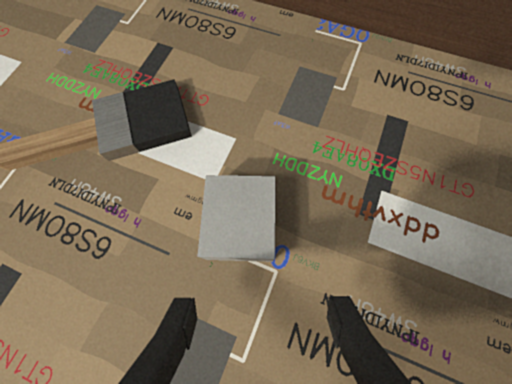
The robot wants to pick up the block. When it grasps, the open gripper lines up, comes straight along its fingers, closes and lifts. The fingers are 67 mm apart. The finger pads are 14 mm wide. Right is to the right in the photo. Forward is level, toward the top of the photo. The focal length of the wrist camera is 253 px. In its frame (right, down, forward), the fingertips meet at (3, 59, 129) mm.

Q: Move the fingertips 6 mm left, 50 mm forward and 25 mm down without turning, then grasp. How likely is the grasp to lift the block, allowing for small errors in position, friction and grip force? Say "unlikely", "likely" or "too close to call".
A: too close to call

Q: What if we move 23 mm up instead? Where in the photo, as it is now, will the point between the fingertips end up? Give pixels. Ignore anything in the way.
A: (261, 313)

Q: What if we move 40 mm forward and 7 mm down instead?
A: (261, 231)

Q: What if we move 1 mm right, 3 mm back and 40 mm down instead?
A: (263, 306)

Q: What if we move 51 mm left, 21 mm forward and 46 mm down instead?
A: (190, 268)
